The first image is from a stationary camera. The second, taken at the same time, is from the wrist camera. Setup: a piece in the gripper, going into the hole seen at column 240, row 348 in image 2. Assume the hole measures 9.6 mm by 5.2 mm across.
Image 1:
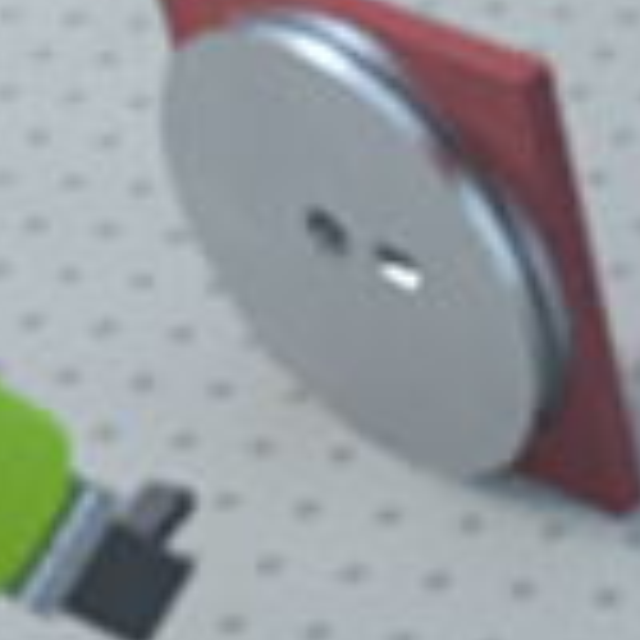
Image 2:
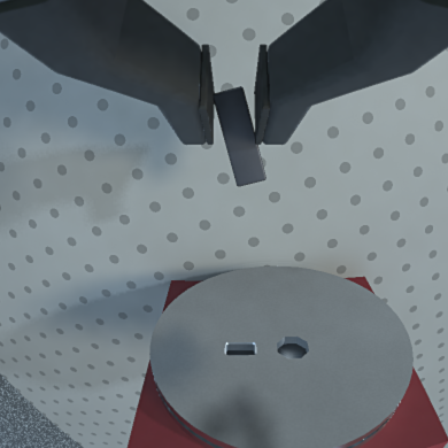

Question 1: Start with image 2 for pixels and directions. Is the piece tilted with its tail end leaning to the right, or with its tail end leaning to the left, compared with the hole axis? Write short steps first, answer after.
Tip at (251, 182)
20 mm back along its center line: (234, 117)
If it were straight, that would be at (252, 115)
The difference has a component of 18.0 px to the left
At about 3.48 px/mm, that's 18.0 / 3.48 = 5.2 mm
Its tail end leans asin(5.2 / 20) = 15° that way, so its tip points to the right
Final answer: left
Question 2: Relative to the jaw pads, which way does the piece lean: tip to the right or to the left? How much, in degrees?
right, 15 degrees
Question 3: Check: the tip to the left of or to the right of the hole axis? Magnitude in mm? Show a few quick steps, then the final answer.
Tip at (251, 182), hole at (240, 348)
Gap along the axis ≈ 52.9 mm
Pushed straight in, it lands at (248, 316)
Its miss has a component of 7.1 px to the right
Scale that way ≈ 2.86 px/mm
Offset = 7.1 / 2.86 = 2.5 mm
Final answer: right, 2.5 mm
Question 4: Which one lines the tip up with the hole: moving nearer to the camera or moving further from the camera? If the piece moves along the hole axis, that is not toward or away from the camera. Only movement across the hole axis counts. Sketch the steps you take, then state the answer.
Image 2: tip at (251, 182), hole at (240, 348)
Image 1: tip at (174, 491), hole at (395, 262)
Let g be the gap along the axis, d the offset away from image 2's camera, and s the offset to the right in image 2
s ≈ 2.5 mm
In image 2 it looks 48.2 mm out along the axis: 0.68 g + 0.73 d - 0.01 s = 48.2
In image 1 it looks 11.0 mm across the axis (down is positive): 0.76 d - 0.65 s = 11.0
Solving: g = 53.1 mm, d = 16.6 mm
Final answer: nearer
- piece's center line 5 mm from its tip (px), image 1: (157, 511)
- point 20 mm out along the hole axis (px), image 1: (309, 320)
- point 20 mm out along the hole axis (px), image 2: (241, 304)
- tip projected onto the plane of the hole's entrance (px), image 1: (404, 332)
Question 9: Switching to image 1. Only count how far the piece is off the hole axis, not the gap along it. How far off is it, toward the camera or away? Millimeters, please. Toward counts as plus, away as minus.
-12.9 mm
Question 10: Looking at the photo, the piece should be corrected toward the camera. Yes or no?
Yes
